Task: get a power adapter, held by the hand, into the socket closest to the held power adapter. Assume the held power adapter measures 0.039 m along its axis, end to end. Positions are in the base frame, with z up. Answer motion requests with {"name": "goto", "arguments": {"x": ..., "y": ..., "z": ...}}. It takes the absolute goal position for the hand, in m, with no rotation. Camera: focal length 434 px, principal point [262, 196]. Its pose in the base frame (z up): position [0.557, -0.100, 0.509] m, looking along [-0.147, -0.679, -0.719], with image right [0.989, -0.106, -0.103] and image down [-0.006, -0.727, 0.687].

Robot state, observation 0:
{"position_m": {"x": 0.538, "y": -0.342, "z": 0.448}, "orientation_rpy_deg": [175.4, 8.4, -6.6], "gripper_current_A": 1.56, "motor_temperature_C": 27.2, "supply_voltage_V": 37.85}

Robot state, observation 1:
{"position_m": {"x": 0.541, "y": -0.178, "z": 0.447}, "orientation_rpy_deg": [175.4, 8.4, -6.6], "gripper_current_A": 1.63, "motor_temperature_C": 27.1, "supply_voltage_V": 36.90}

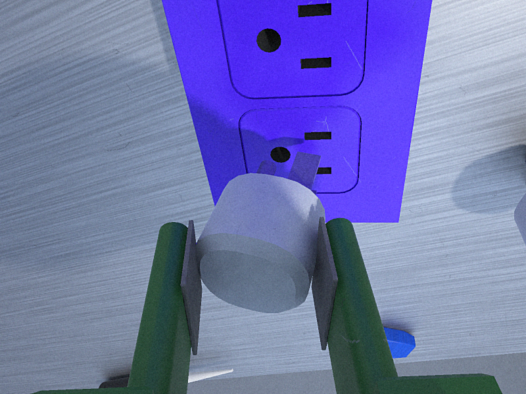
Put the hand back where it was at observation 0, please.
{"name": "goto", "arguments": {"x": 0.538, "y": -0.342, "z": 0.448}}
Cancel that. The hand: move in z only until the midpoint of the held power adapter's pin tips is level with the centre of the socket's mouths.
{"name": "goto", "arguments": {"x": 0.541, "y": -0.178, "z": 0.439}}
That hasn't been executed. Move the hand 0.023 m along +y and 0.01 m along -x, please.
{"name": "goto", "arguments": {"x": 0.531, "y": -0.155, "z": 0.447}}
